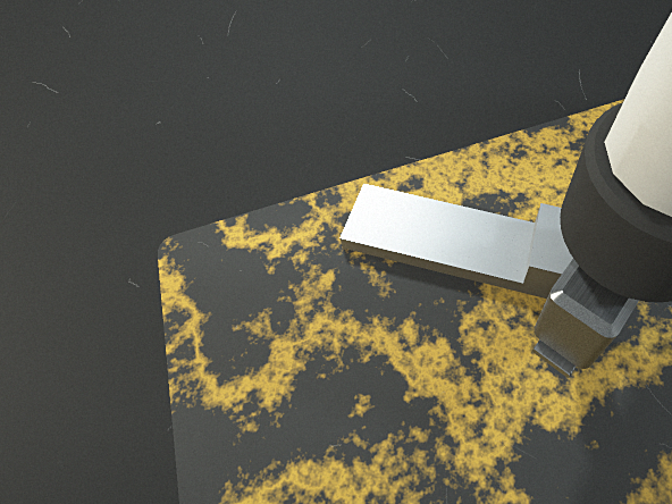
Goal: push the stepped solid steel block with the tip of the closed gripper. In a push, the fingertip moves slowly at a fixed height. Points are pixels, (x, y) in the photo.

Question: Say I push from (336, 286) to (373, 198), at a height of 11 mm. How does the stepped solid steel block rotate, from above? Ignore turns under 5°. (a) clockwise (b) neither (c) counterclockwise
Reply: a
